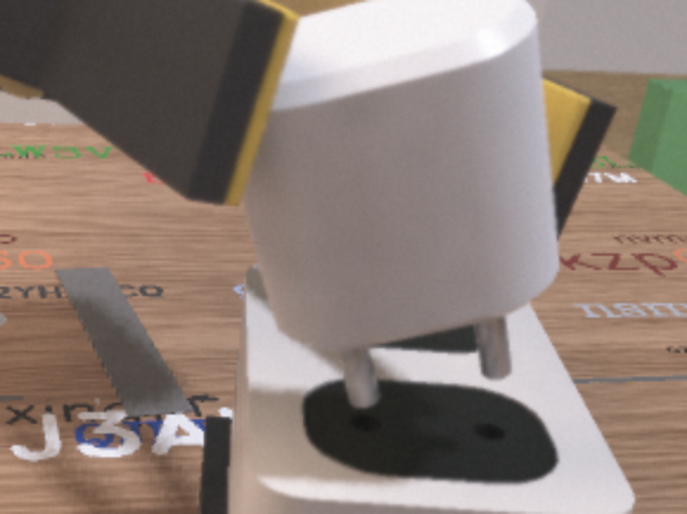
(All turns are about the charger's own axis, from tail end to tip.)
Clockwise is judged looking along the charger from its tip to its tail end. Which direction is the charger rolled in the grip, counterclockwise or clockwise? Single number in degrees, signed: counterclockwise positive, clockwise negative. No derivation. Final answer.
32
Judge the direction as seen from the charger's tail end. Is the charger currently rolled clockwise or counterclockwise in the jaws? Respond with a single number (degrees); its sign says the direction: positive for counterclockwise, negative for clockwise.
-32
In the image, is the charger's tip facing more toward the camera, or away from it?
away
